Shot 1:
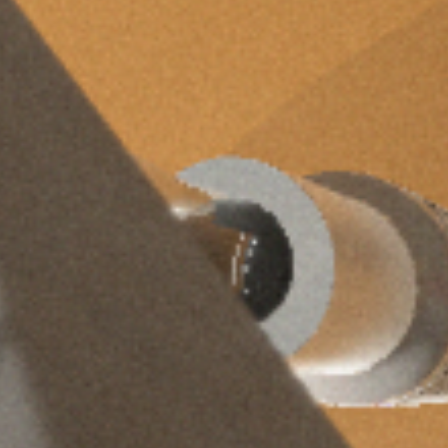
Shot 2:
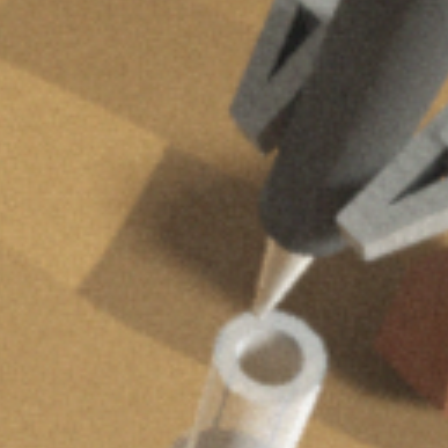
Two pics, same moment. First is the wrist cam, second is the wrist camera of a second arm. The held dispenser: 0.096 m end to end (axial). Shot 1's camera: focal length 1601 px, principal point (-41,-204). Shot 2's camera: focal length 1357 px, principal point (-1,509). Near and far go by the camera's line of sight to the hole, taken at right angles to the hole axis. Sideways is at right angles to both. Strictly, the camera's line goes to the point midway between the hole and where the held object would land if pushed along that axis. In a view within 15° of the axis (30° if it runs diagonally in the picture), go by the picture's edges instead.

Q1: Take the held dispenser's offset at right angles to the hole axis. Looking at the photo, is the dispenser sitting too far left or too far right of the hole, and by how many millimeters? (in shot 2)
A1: Too far left, 3 mm

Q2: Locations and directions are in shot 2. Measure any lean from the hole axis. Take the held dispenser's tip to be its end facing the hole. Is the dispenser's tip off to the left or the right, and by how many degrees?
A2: The left, 4°

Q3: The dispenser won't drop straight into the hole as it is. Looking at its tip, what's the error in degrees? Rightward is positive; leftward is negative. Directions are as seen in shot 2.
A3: -4°

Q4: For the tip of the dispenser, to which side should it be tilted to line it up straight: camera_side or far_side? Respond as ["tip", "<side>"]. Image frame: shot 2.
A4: ["tip", "camera_side"]

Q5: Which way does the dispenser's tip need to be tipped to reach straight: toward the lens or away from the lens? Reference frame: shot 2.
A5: Toward the lens, by 11°.
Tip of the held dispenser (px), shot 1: (205,204)
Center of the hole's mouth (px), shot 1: (230,262)
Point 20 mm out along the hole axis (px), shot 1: (136,243)
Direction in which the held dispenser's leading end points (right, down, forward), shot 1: [0.59, 0.34, 0.73]
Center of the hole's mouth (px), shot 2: (270,357)
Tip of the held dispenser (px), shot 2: (257,315)
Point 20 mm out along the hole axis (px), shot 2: (301,269)
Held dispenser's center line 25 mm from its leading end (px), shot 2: (299,230)
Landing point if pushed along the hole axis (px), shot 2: (244,356)
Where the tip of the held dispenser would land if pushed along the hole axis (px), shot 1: (246,216)
